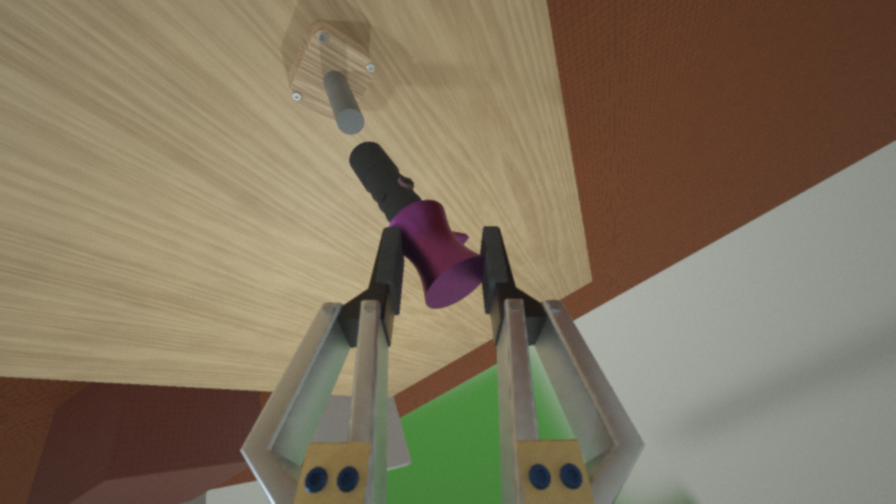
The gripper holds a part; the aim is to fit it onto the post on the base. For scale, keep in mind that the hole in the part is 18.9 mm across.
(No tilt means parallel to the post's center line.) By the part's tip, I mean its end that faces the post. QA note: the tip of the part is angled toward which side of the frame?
Left

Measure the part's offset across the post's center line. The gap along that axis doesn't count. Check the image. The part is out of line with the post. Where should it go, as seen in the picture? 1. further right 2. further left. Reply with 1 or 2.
2

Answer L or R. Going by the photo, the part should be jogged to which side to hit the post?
L

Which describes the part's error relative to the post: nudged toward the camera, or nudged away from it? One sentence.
It's nudged away from the camera.

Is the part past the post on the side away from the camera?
Yes

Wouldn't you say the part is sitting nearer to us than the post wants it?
No
